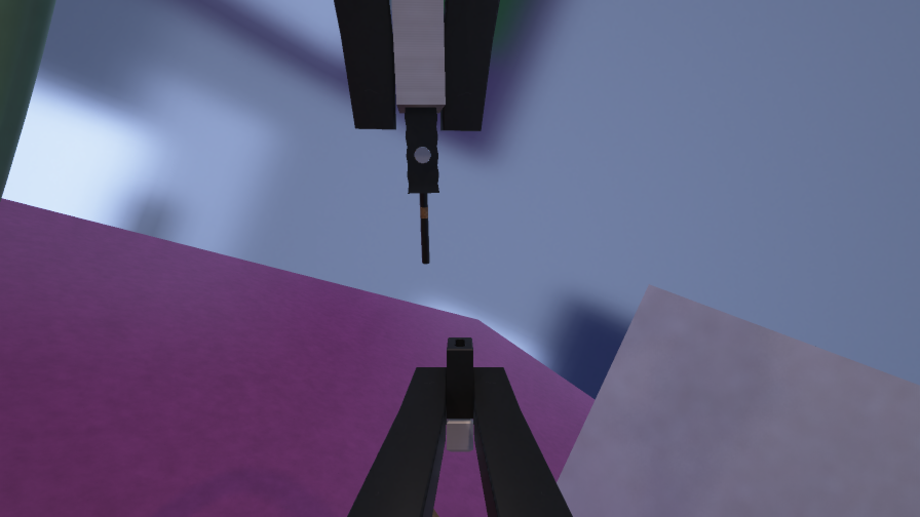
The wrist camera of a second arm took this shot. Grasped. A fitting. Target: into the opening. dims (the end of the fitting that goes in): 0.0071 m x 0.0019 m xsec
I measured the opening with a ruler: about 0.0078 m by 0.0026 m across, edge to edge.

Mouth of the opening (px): (459, 342)
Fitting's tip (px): (425, 260)
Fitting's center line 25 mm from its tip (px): (422, 161)
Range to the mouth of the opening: 11.5 cm
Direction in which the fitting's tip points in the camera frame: [0.01, 0.97, 0.25]
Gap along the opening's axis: 23.0 mm
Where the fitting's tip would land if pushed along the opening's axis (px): (426, 348)
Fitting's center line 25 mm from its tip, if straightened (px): (425, 162)
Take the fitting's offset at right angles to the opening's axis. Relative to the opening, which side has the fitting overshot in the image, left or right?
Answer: Left
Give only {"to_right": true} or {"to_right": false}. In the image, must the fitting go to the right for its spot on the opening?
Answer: {"to_right": true}
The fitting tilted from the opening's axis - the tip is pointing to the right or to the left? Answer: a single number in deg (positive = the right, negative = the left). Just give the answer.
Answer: 1
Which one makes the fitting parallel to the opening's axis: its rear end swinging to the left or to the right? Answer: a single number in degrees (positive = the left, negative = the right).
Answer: -1
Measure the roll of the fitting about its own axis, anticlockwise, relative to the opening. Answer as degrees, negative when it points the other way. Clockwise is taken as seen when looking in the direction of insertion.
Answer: 6
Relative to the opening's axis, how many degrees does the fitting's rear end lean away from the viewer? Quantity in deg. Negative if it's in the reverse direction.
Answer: -11
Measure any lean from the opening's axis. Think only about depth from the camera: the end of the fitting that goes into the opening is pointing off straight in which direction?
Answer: Away from the camera
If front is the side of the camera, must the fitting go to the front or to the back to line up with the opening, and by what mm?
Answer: To the back, 5.0 mm.
